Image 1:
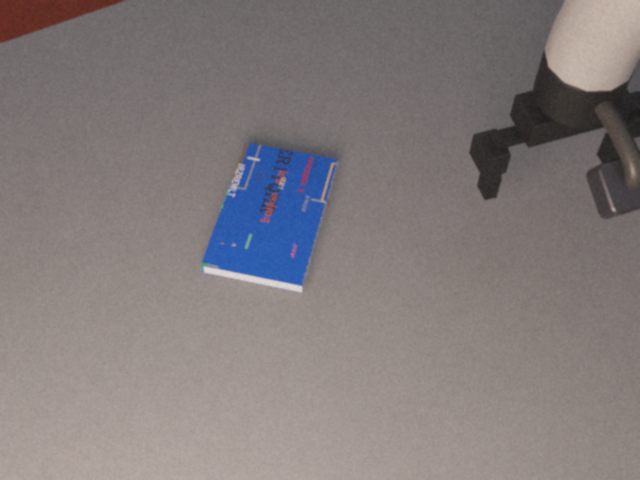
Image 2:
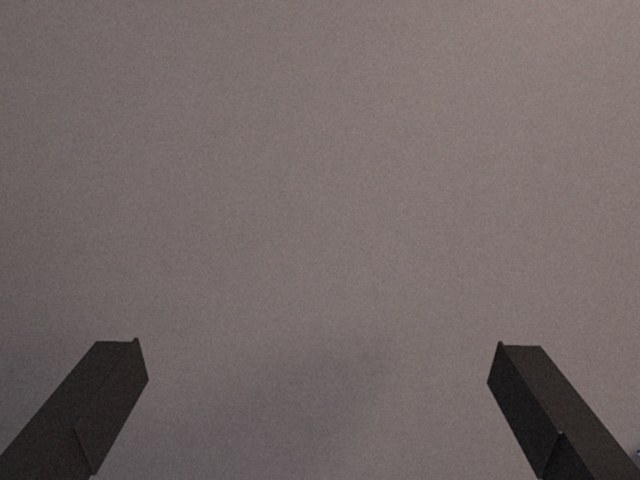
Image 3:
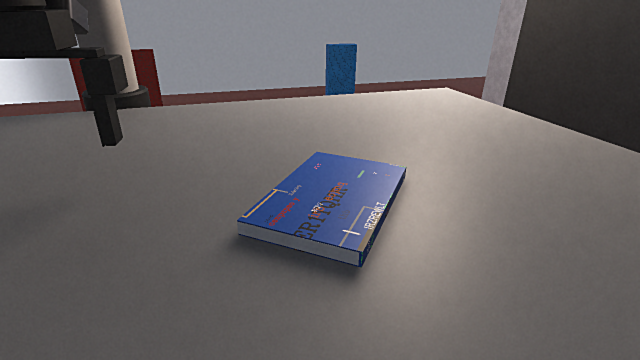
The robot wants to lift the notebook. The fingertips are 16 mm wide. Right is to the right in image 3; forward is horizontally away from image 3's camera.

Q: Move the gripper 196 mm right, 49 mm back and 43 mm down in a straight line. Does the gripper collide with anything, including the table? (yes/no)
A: yes
